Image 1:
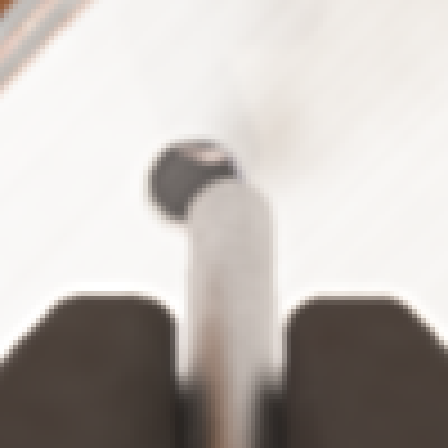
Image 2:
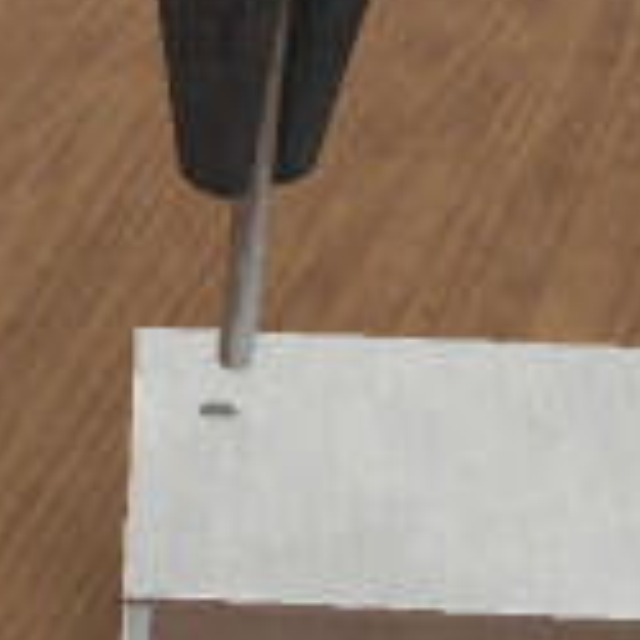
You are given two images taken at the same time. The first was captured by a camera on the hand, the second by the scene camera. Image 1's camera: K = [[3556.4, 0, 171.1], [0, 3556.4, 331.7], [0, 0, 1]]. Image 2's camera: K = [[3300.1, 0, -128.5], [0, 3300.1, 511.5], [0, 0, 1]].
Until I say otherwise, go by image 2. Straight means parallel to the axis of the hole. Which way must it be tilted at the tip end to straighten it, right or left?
right
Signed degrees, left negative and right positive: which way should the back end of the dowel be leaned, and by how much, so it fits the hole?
-2°
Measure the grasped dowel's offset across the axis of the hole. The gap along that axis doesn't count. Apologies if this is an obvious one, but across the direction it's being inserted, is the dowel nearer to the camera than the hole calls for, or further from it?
further
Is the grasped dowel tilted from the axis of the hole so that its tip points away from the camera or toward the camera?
toward
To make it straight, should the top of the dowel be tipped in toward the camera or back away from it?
It should be tipped 2 degrees in toward the camera.
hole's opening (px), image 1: (192, 187)
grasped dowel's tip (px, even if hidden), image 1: (231, 217)
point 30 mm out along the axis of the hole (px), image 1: (153, 377)
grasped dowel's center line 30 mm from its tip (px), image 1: (230, 418)
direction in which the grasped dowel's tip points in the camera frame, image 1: [0.02, -0.35, 0.94]
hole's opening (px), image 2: (219, 408)
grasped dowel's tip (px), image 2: (234, 366)
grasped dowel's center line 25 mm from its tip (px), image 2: (251, 194)
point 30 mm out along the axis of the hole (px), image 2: (230, 204)
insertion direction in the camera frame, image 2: [0.00, 0.88, 0.47]
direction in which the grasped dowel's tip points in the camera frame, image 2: [-0.04, 0.90, 0.44]
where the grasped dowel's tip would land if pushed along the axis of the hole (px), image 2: (232, 402)
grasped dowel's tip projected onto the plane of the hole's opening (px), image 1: (237, 186)
